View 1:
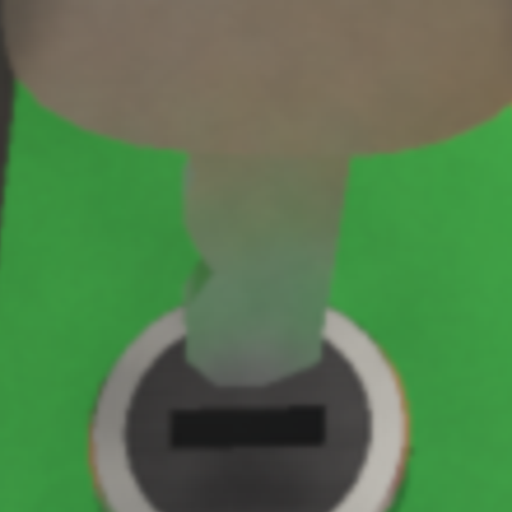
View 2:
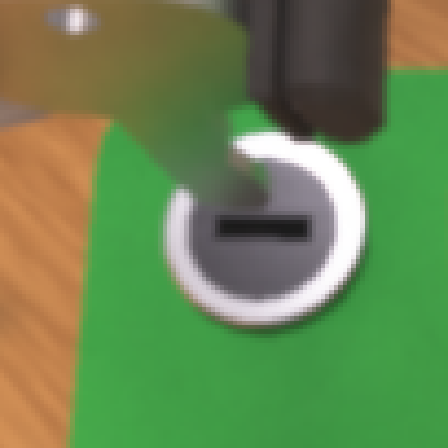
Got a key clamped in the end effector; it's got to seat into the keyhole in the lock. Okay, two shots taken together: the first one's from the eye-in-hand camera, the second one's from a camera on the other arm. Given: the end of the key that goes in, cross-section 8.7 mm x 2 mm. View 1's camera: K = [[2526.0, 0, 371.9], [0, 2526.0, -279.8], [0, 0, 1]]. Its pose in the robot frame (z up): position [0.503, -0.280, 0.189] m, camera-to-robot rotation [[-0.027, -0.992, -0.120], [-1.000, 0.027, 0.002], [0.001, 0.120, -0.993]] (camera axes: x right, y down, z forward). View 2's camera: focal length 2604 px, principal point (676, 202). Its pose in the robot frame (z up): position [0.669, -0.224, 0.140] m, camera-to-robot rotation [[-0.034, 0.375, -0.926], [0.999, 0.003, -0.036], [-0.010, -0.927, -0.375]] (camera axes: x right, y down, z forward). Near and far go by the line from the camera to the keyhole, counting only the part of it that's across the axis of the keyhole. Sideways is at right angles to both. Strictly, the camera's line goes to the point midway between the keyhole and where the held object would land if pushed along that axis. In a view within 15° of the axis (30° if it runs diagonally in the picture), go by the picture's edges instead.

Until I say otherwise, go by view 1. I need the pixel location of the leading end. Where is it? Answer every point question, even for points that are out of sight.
(239, 369)
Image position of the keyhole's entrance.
(248, 427)
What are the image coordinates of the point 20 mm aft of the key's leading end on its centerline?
(258, 183)
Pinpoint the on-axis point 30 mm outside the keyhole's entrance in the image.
(214, 152)
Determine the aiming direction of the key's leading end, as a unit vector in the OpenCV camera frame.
[-0.09, 0.66, 0.74]
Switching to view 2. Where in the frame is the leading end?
(249, 200)
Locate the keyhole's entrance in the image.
(263, 227)
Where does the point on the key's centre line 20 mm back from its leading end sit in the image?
(180, 121)
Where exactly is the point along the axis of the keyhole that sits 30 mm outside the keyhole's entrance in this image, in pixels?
(197, 113)
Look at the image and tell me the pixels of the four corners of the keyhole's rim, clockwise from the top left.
(215, 214), (312, 214), (311, 240), (213, 240)
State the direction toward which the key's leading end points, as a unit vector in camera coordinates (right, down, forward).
[0.14, 0.33, 0.93]
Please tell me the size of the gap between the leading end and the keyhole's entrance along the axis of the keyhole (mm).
7 mm
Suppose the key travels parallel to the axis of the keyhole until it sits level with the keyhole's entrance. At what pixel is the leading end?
(264, 226)
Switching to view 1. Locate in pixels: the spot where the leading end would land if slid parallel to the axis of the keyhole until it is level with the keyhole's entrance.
(246, 429)
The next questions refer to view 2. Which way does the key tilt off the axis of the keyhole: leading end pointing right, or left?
Right
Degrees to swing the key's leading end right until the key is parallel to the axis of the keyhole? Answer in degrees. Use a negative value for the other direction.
-5
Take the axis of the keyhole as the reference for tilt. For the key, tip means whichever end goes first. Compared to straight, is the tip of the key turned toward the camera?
Yes
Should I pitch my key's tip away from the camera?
Yes.
